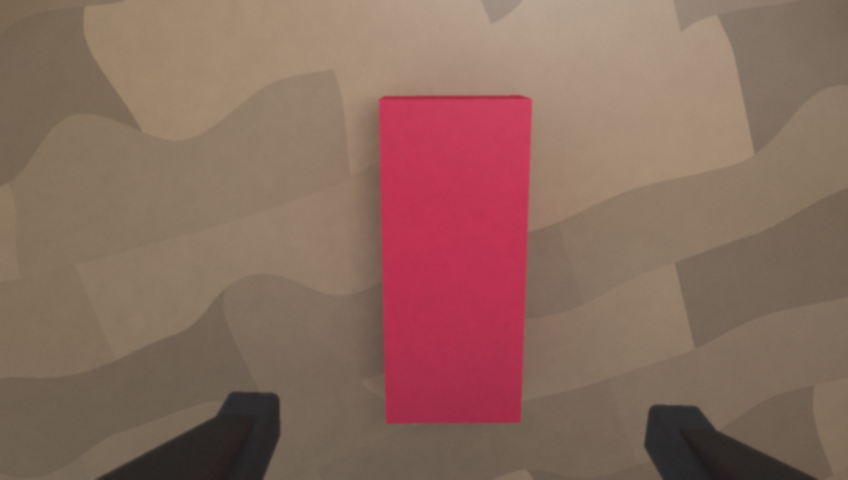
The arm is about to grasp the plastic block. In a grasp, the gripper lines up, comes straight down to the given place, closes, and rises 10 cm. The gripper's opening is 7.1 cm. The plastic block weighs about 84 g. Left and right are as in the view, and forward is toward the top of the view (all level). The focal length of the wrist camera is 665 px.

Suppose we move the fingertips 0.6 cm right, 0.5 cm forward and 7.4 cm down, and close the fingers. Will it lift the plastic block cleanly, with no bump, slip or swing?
Yes.

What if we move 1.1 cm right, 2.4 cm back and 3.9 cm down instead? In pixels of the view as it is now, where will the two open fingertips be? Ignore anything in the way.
(358, 421) and (630, 429)

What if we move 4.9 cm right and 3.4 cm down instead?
(511, 344) and (800, 353)
